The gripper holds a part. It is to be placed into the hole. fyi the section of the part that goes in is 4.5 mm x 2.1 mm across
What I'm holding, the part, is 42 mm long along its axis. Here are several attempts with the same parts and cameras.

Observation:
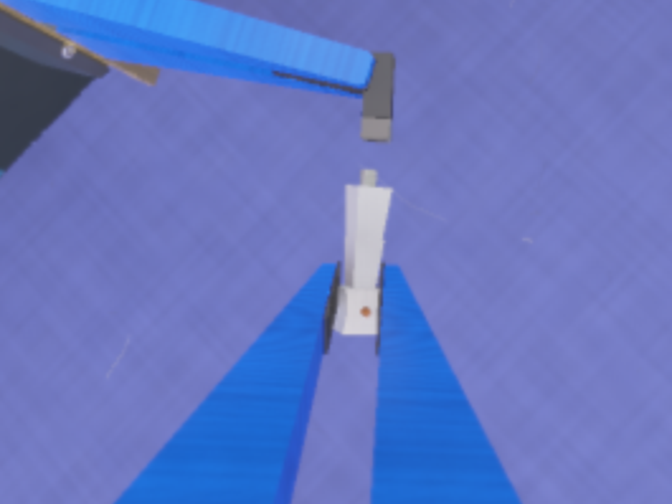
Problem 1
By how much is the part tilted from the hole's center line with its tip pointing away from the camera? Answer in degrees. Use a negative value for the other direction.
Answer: -6

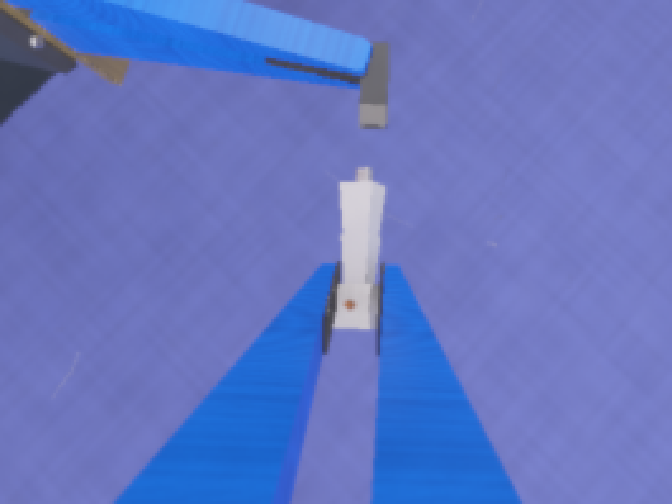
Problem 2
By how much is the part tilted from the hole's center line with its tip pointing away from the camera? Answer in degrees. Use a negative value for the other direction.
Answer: 0

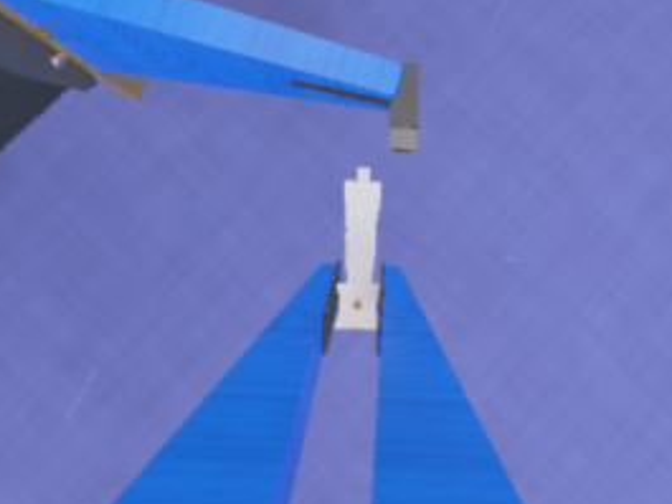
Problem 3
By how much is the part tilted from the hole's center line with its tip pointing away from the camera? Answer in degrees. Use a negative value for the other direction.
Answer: 0

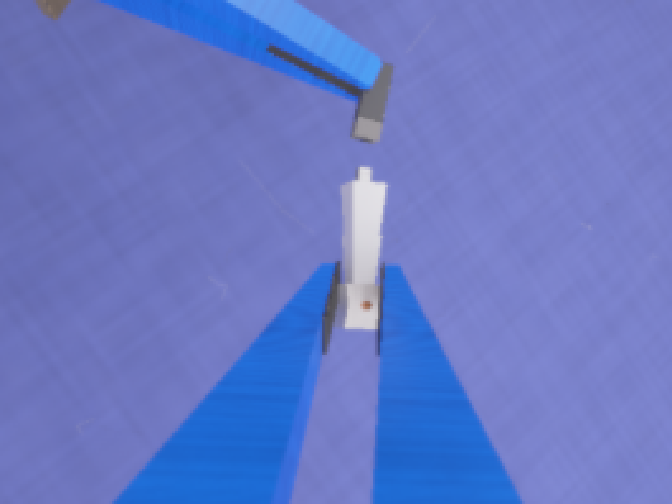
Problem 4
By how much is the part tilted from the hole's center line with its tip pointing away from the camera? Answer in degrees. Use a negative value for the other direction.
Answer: -2

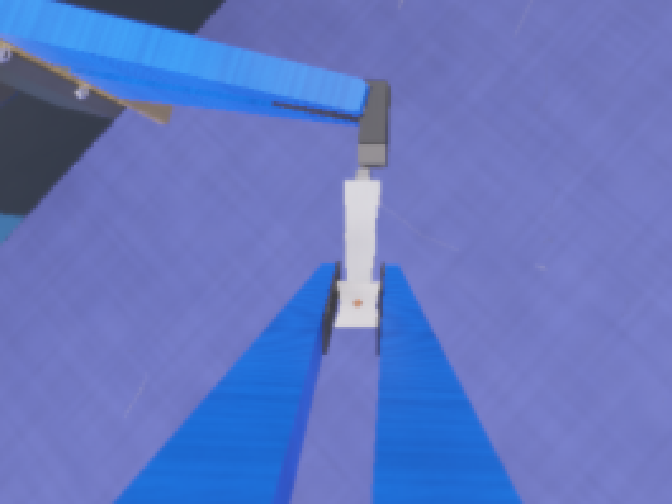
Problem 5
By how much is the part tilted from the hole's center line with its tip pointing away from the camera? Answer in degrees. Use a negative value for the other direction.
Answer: +3

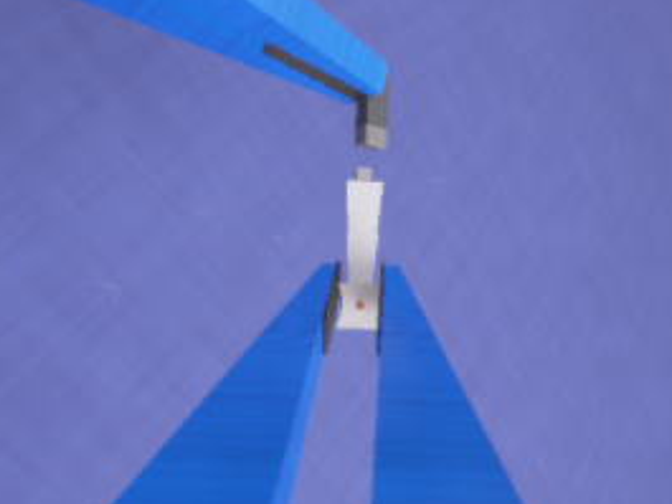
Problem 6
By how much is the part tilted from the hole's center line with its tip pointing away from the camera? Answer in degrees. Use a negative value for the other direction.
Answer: +2

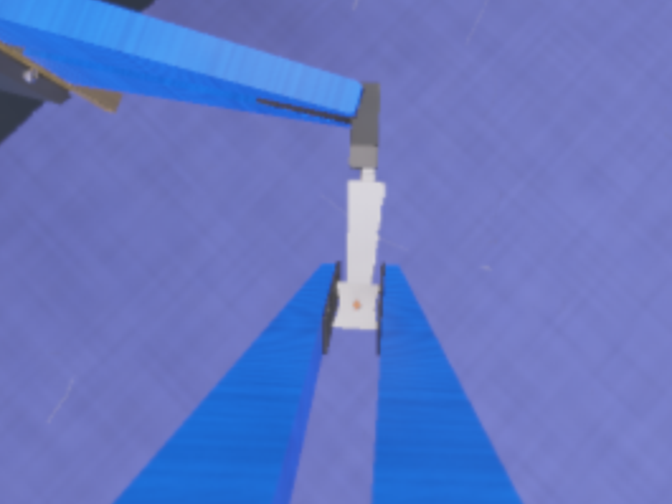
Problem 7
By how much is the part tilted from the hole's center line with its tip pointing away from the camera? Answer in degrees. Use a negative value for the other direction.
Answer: 0
